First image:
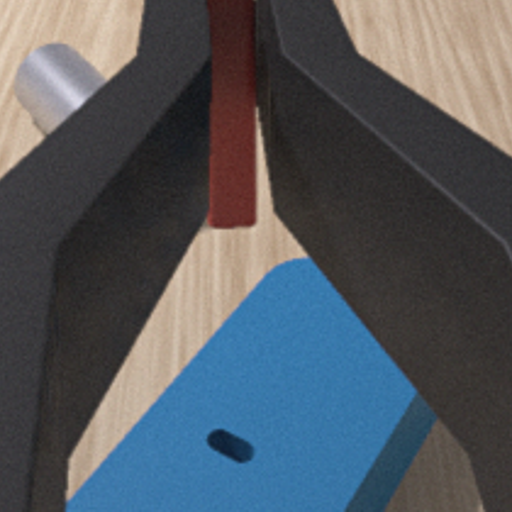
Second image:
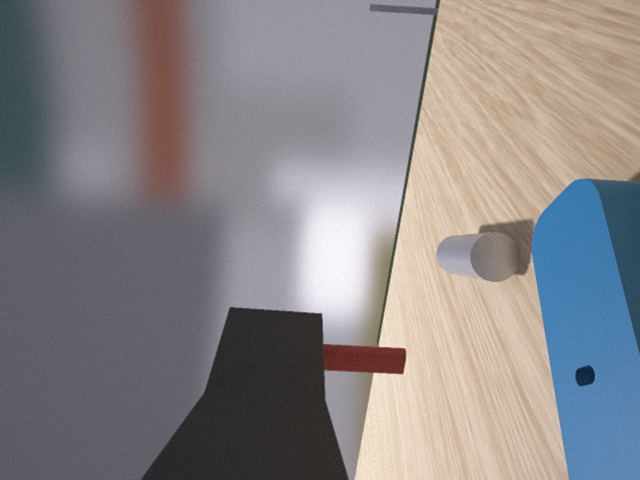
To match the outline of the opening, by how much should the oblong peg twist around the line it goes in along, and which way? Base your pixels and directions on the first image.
Clockwise, 36°.
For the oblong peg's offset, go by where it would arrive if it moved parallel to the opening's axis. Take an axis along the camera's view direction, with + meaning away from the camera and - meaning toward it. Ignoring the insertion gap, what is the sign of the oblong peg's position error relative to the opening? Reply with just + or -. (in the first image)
+
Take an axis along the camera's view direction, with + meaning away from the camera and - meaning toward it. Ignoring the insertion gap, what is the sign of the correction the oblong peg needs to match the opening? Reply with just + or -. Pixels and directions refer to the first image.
-
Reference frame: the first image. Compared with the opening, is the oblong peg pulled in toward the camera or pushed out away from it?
Pushed out
